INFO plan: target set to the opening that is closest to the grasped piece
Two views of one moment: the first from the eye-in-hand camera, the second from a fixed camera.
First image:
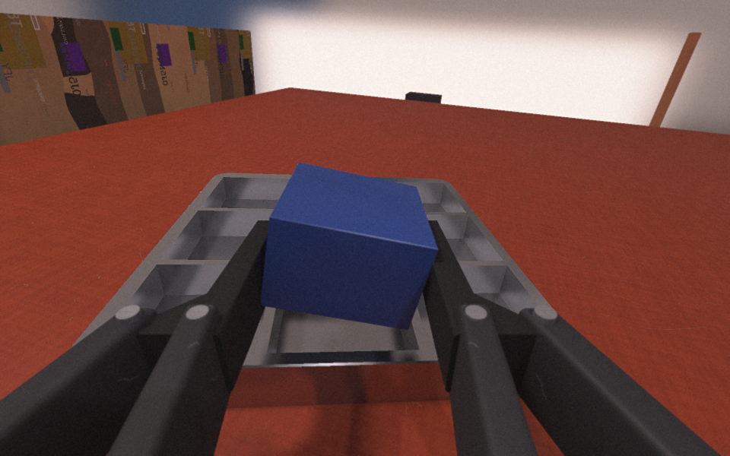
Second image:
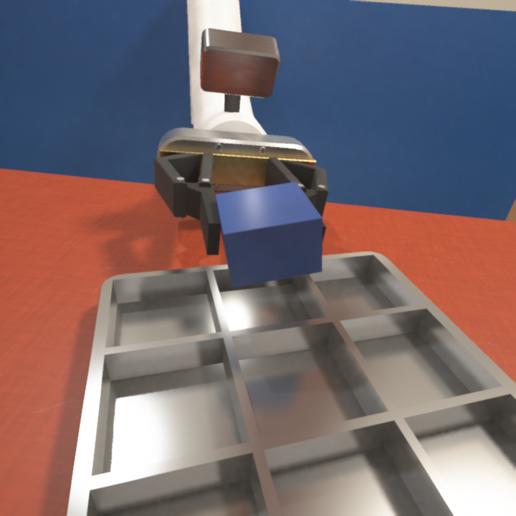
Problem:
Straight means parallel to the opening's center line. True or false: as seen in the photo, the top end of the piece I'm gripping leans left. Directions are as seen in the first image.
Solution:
False
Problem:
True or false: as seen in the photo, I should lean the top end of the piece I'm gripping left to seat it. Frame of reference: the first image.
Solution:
True
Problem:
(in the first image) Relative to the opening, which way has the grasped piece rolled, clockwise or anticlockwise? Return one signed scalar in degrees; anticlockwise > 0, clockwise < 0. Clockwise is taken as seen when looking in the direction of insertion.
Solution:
-5
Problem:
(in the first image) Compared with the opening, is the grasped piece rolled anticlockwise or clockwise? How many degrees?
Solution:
Clockwise, 5°
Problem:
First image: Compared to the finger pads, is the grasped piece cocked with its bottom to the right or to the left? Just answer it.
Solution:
Left
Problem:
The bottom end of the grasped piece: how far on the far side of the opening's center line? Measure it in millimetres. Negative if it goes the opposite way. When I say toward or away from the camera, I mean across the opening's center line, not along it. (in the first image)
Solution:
-7.7
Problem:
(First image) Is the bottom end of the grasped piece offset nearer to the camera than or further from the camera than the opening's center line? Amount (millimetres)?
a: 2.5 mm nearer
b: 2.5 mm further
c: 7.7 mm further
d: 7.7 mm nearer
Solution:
d
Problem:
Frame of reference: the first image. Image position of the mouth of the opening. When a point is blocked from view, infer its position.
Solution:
(342, 301)
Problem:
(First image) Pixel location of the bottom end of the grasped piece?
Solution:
(340, 274)
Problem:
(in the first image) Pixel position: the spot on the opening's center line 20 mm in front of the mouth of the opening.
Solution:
(344, 260)
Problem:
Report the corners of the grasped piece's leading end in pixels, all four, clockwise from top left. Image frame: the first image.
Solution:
(289, 232), (396, 252), (408, 330), (260, 306)
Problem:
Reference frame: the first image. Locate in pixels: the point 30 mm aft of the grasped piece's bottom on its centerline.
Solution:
(357, 201)
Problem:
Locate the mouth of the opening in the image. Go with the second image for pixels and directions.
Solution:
(266, 291)
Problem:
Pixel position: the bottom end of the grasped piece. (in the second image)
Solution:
(268, 255)
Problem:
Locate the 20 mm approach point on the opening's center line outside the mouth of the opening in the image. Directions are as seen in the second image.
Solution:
(269, 262)
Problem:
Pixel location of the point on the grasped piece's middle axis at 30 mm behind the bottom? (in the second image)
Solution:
(264, 206)
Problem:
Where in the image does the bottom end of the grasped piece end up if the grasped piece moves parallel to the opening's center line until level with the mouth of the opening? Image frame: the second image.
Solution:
(265, 283)
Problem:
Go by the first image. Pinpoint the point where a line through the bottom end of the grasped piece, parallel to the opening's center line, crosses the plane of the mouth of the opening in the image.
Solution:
(338, 314)
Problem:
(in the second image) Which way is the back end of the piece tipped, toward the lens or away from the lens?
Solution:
Toward the lens
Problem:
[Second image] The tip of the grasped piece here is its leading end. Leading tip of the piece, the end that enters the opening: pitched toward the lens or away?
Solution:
Away
